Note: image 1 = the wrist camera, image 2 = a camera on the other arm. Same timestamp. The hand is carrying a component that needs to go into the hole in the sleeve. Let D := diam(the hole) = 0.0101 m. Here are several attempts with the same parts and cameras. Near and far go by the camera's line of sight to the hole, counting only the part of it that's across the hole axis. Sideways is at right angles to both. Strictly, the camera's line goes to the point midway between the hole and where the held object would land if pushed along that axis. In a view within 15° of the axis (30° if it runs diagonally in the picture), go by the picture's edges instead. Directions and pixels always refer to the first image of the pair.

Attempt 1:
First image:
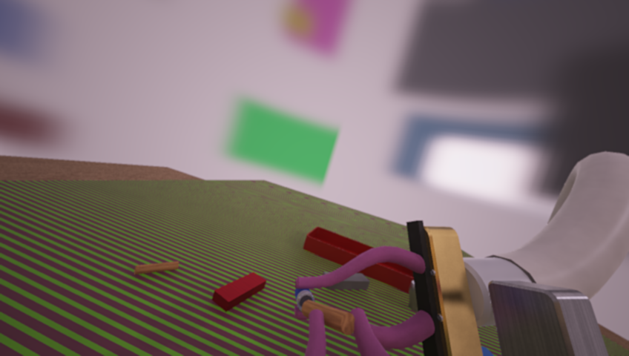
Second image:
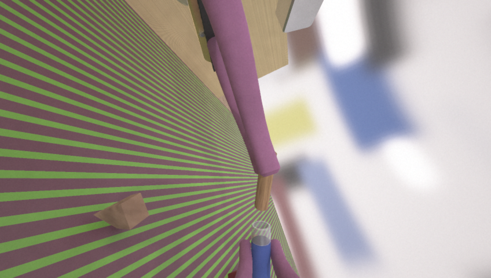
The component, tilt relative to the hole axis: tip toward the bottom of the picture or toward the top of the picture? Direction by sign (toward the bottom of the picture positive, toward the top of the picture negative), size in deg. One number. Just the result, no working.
3
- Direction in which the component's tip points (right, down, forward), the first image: [-0.53, 0.32, 0.79]

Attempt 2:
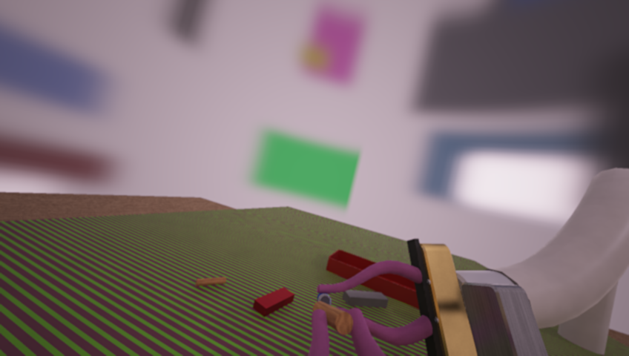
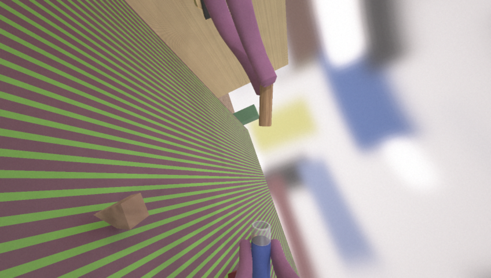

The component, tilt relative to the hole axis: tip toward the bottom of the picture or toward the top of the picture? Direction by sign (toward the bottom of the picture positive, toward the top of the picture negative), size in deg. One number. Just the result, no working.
-1
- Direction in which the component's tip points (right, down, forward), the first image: [-0.28, 0.40, 0.87]

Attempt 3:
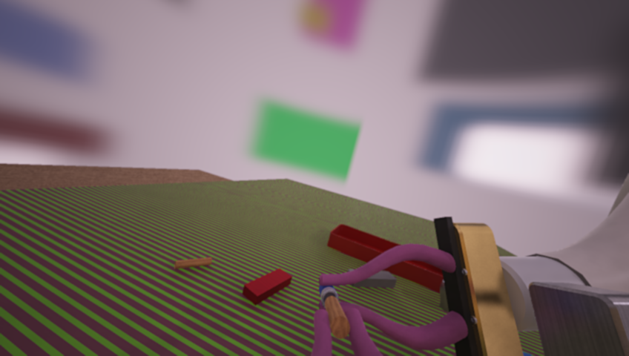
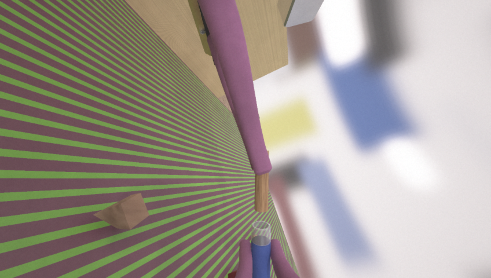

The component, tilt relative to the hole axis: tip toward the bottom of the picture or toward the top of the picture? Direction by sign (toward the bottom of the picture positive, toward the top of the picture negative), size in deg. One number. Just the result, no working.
0
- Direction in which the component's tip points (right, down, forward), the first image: [-0.02, 0.31, 0.95]

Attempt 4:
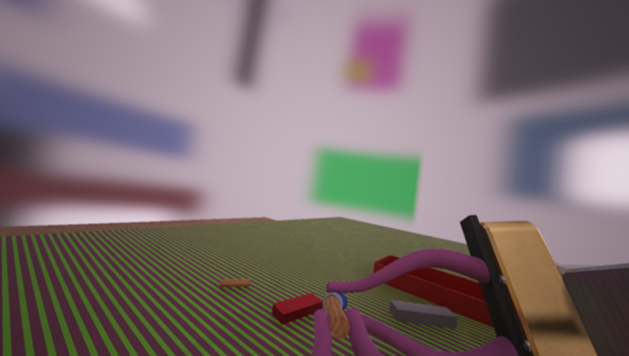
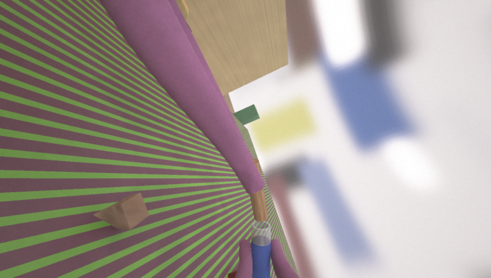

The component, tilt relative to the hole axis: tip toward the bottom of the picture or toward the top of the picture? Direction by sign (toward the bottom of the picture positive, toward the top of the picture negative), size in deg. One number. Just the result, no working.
-12
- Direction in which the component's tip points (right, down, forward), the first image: [-0.02, 0.31, 0.95]

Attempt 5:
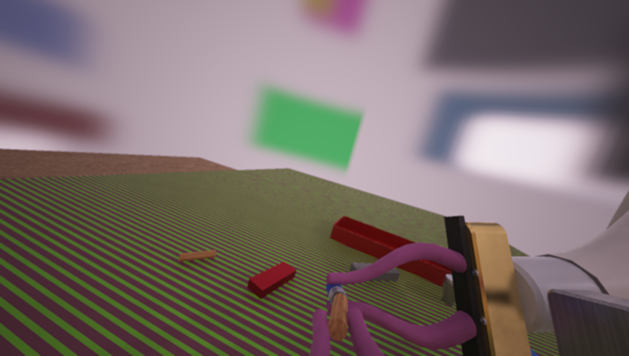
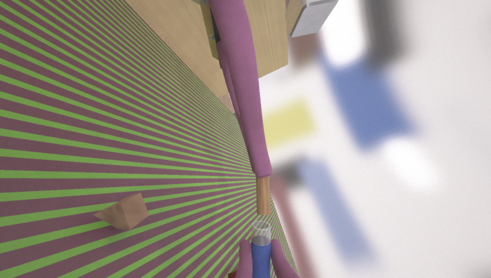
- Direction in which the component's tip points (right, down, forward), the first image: [0.16, 0.23, 0.96]

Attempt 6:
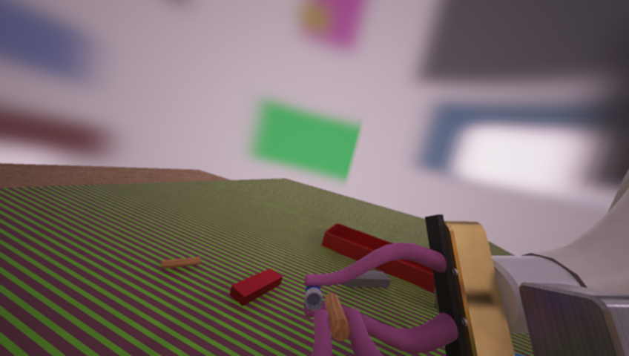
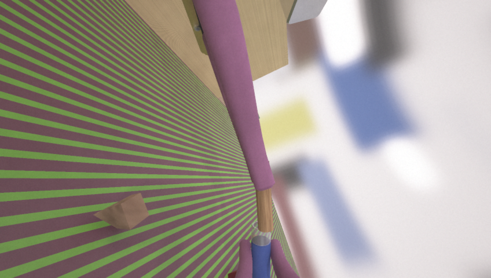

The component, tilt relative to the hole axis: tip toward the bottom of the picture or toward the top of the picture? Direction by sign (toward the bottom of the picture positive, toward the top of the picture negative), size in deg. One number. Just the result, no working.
-4
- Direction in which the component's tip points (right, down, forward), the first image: [-0.03, 0.23, 0.97]
